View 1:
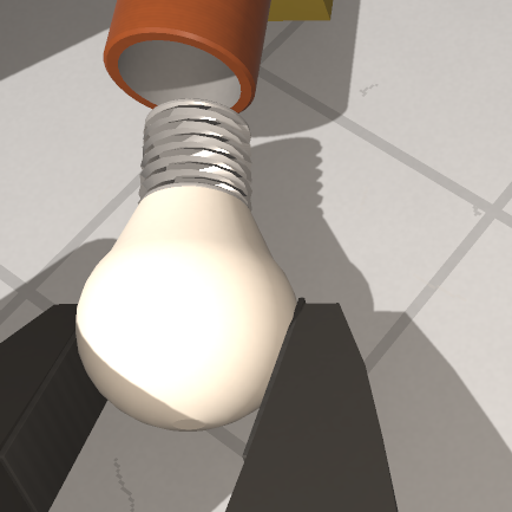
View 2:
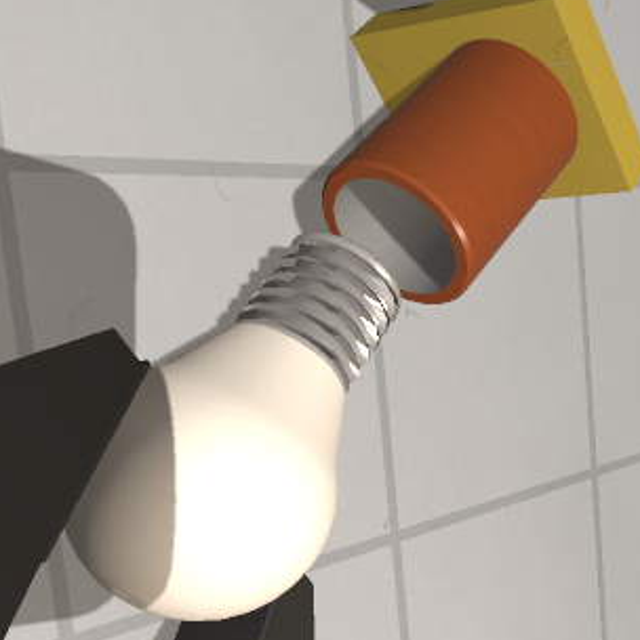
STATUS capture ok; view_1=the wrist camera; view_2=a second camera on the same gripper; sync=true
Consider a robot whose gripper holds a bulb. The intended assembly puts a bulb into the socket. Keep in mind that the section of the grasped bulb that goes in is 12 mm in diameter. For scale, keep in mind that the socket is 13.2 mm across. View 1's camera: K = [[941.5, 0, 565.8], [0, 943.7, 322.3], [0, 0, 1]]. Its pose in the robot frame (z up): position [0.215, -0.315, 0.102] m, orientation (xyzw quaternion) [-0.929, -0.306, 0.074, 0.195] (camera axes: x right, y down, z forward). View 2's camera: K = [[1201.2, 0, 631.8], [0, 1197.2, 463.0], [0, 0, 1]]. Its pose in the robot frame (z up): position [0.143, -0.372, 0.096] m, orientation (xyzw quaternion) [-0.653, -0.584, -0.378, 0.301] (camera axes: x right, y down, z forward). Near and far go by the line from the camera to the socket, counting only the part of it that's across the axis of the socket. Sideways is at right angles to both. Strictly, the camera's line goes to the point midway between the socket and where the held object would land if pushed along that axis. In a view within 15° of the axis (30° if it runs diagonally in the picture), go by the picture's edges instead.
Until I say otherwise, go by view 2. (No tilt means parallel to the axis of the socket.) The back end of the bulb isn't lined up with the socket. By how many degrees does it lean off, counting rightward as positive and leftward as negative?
+7°
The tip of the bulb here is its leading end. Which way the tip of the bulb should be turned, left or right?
It should be turned to the right.
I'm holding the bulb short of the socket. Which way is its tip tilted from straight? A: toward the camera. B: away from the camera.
A
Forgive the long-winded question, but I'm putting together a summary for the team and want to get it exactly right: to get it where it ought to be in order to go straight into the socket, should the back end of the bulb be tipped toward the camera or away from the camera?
Toward
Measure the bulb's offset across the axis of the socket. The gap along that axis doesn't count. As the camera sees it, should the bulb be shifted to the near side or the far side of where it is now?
the near side
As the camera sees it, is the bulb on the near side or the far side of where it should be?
the far side
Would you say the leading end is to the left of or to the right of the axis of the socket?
left
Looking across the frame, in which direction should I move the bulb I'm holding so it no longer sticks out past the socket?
To the right.
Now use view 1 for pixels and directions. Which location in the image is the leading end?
(198,128)
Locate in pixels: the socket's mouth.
(180,79)
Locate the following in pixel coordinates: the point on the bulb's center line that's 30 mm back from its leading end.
(191,364)
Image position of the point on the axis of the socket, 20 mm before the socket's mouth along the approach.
(148,232)
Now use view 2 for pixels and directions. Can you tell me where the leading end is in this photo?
(347,274)
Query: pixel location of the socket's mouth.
(394,238)
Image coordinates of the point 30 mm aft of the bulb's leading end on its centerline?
(174,532)
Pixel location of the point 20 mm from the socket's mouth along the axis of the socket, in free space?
(270,376)
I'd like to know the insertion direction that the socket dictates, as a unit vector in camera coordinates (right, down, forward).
[0.41, -0.70, 0.59]
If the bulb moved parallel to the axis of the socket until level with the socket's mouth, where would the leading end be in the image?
(369,250)
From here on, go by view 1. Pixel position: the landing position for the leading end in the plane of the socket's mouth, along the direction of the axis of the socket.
(203,101)
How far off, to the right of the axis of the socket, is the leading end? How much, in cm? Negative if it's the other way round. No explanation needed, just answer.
0.29
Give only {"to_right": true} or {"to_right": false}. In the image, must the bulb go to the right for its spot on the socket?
{"to_right": false}
